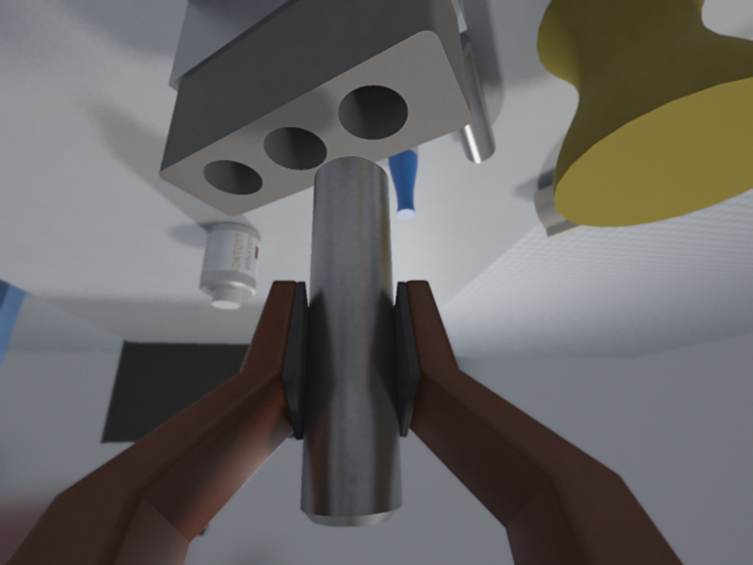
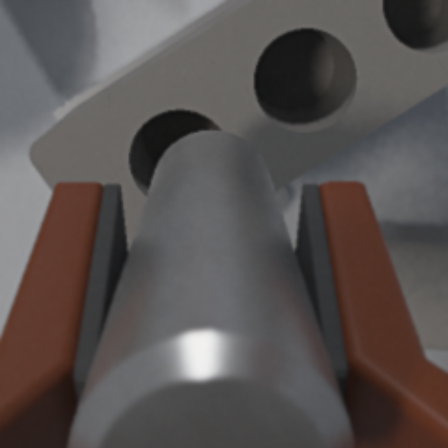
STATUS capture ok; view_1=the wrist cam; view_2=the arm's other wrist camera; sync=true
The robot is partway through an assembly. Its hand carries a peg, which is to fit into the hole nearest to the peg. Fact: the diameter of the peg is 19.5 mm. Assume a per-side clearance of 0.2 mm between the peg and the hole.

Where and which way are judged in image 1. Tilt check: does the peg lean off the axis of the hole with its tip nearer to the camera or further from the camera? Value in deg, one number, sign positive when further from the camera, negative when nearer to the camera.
0
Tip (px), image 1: (351, 176)
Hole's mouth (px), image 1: (373, 114)
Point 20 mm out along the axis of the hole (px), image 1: (374, 173)
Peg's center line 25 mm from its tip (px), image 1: (351, 263)
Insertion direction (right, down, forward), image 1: [-0.02, -0.93, 0.36]
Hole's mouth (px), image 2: (180, 160)
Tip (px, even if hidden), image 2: (212, 185)
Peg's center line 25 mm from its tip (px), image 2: (212, 232)
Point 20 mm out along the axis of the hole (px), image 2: (176, 186)
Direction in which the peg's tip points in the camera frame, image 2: [-0.06, -0.25, 0.97]
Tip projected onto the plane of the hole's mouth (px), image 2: (211, 158)
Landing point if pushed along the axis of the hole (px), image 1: (351, 115)
